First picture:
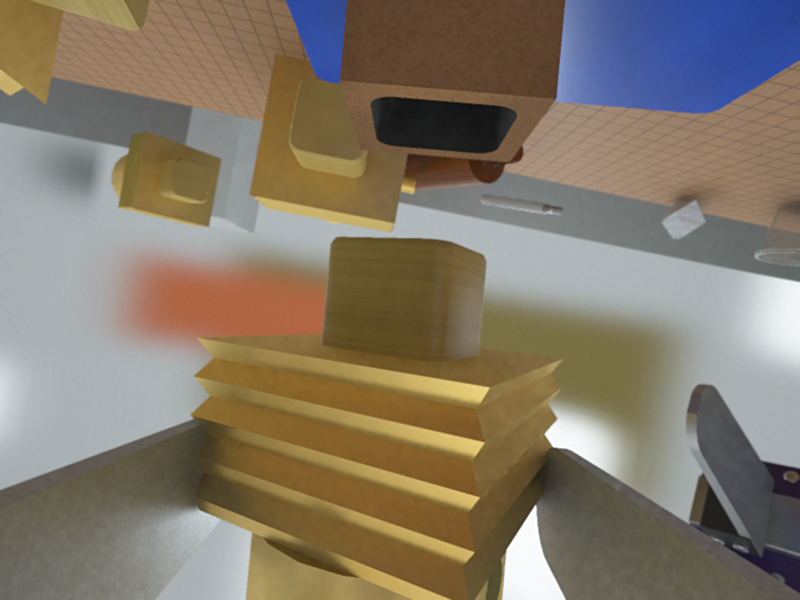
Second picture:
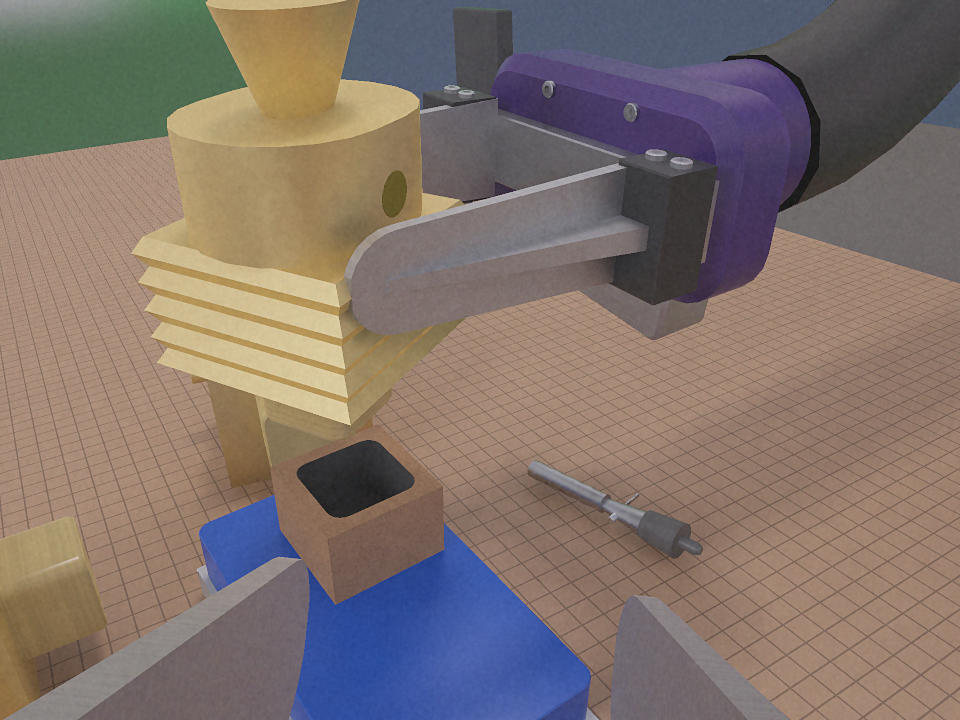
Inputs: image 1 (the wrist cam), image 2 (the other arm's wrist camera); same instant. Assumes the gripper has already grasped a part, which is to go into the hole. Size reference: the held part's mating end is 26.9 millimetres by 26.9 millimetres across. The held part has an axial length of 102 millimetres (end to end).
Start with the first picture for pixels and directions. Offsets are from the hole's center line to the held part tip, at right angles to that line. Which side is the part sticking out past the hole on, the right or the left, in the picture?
left
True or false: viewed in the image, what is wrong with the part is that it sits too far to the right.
False
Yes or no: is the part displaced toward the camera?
No
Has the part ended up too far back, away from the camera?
Yes
